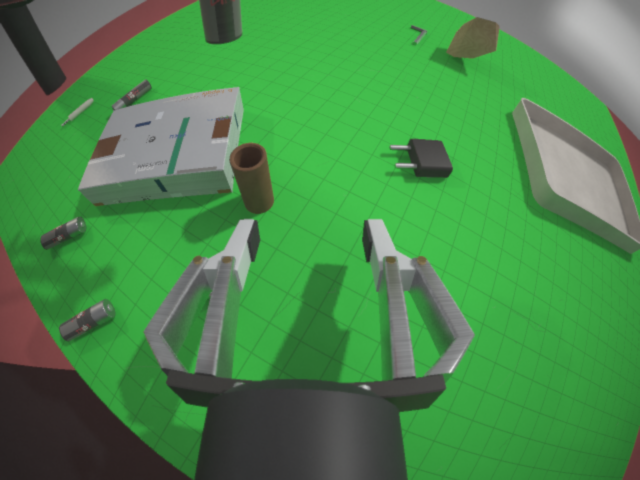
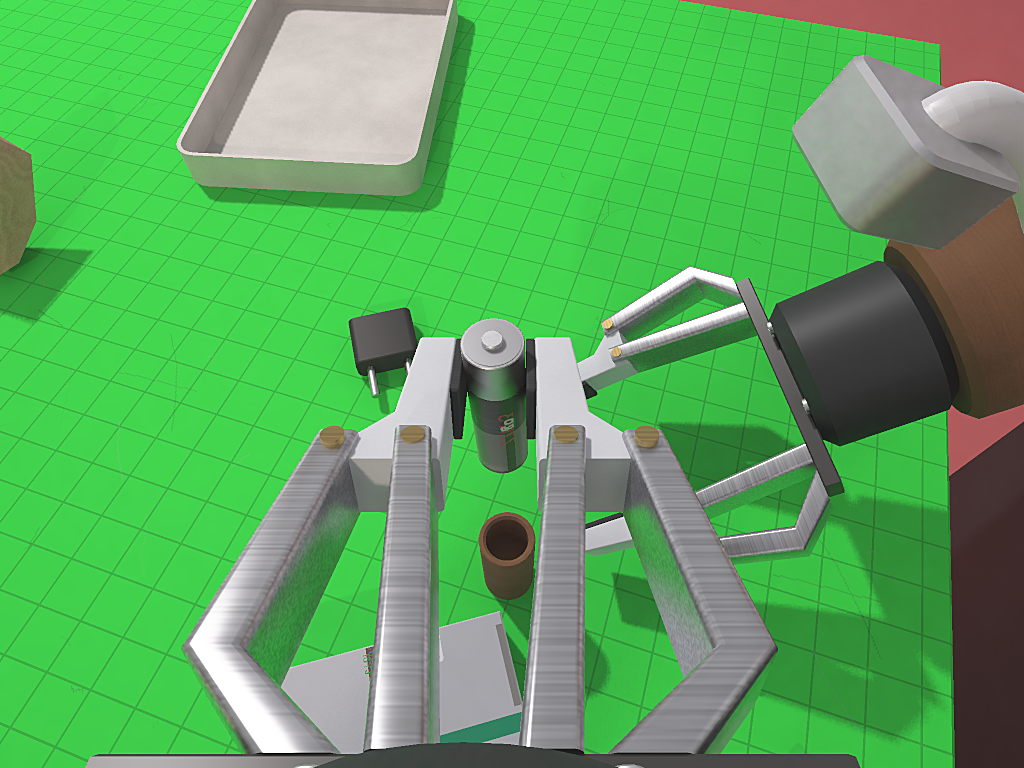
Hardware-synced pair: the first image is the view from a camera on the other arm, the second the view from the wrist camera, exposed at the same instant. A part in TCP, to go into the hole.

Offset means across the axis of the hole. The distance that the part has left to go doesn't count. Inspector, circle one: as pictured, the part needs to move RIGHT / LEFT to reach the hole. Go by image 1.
Left
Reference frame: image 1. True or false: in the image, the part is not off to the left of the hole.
True
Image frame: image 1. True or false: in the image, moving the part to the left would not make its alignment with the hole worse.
True
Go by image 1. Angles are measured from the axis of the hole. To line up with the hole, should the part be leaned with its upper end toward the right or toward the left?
Its upper end should be leaned toward the left.
